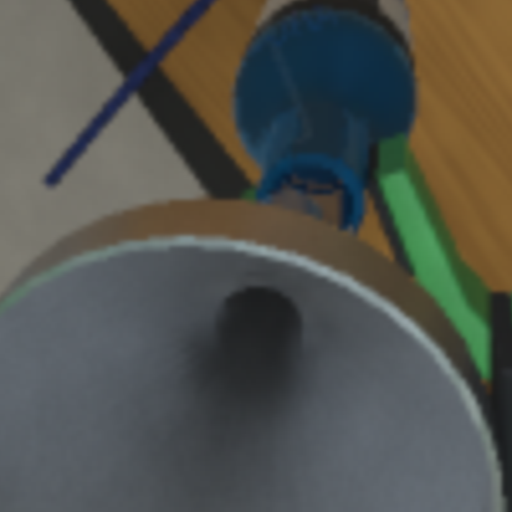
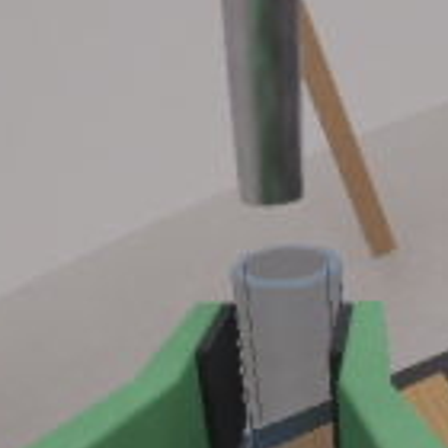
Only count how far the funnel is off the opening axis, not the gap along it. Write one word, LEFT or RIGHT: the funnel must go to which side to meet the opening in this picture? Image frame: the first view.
RIGHT
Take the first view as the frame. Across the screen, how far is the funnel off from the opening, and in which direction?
2.7 mm to the left
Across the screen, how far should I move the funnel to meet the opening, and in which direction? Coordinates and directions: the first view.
2.7 mm to the right
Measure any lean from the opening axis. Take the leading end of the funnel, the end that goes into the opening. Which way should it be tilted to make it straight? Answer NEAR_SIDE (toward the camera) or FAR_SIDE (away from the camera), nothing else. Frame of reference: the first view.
NEAR_SIDE
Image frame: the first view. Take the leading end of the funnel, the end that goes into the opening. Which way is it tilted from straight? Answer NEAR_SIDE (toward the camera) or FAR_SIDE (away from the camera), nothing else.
FAR_SIDE
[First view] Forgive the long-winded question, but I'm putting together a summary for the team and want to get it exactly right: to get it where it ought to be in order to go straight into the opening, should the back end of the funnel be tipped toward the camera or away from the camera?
Away
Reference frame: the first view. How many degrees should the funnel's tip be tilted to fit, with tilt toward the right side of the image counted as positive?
-2°
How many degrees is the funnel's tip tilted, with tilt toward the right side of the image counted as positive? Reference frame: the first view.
2°
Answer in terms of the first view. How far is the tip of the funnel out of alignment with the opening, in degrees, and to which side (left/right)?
2 degrees, right
